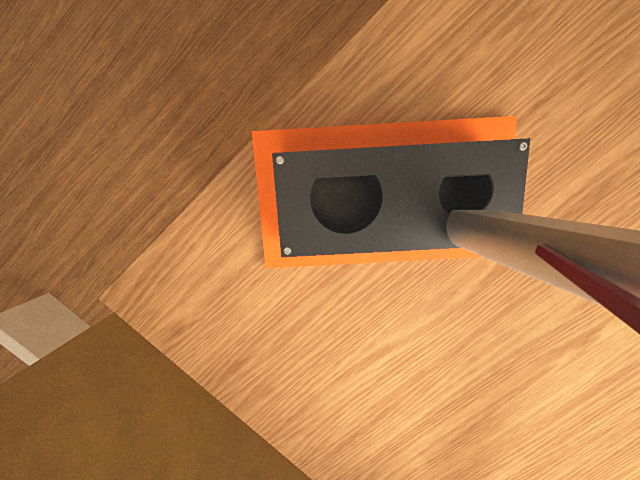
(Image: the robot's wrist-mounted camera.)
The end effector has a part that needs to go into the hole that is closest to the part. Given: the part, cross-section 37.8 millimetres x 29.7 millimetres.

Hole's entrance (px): x=466, y=191
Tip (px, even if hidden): x=470, y=224
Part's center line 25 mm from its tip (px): x=493, y=229
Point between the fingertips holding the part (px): x=588, y=248
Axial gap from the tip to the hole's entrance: 4.9 mm
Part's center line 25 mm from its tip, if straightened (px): x=490, y=230
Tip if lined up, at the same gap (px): x=469, y=191
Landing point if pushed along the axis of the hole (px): x=466, y=223

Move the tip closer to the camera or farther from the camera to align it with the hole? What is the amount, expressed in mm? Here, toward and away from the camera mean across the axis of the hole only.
7.2 mm closer

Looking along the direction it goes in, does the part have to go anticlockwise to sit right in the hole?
Yes

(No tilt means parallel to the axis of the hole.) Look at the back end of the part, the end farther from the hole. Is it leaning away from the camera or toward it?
Away
